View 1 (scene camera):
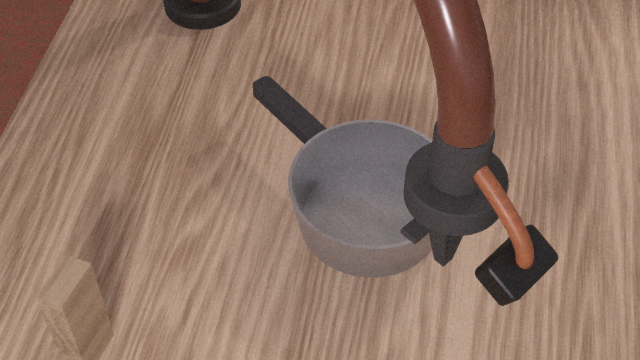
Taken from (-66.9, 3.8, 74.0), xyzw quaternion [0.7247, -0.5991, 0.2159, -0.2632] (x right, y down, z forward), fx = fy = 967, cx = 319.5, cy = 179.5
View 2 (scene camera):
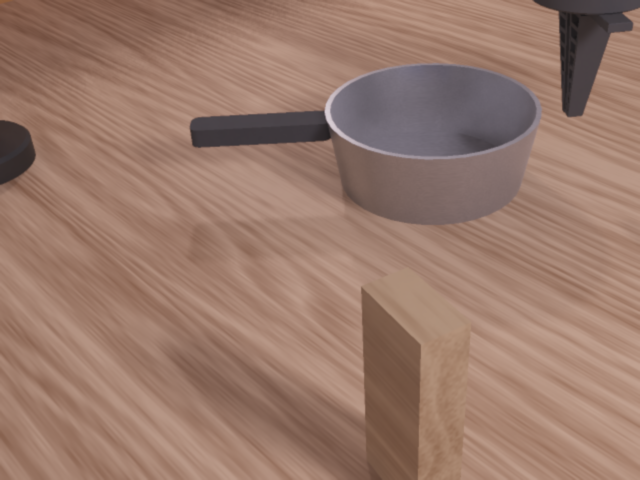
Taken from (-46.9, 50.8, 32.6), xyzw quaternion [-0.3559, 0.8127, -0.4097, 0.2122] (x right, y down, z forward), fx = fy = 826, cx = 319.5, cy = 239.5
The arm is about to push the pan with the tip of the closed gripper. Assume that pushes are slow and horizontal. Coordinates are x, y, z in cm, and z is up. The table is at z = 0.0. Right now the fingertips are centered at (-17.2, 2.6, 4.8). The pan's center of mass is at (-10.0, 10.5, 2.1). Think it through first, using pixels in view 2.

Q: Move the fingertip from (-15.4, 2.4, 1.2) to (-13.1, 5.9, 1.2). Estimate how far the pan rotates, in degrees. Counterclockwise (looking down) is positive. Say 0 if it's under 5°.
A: Center of mass: (423, 151)
Path: (547, 148) to (494, 154)
The line of the push goes through the center of mass.
That leaves almost no lever to turn it.
Answer: 0
